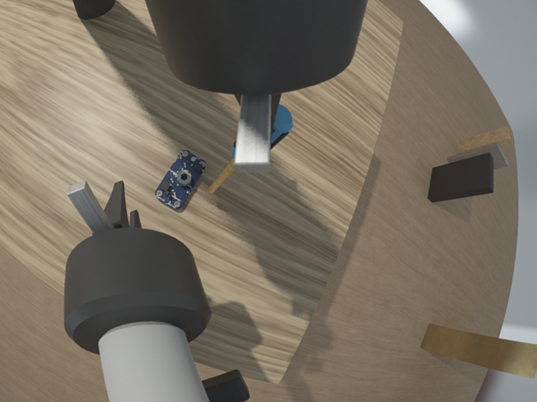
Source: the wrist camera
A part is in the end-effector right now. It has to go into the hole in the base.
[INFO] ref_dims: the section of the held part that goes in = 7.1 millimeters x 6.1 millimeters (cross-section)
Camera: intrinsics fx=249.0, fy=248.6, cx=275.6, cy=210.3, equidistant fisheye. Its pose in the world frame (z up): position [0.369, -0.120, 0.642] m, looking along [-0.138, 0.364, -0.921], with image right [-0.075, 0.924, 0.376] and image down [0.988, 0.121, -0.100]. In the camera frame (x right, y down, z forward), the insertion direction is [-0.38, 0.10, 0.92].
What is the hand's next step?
Swing the part's upper end 11° to the left and 13° toward the bottom of the picture, pivoting on its tip. Turn it 21° clockwise, as seen from its upper end. Move the part 27.6 mm to the left and 13.7 mm toward the top of the picture. Then slide it straight in.

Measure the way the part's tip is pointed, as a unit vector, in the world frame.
[0.23, -0.18, -0.96]

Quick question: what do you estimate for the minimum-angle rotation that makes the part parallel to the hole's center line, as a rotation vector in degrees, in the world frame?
[10, 14, 0]

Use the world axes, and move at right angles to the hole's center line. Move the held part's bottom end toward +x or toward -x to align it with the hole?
-x
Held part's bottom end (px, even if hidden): x=211, y=190
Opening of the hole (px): x=184, y=176
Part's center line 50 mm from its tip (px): x=230, y=167

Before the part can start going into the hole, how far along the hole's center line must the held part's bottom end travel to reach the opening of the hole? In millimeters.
Unclear when looking along the axis: about 0 to 11 mm. A side view would help.
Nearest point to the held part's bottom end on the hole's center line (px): x=184, y=175
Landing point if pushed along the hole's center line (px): x=210, y=191
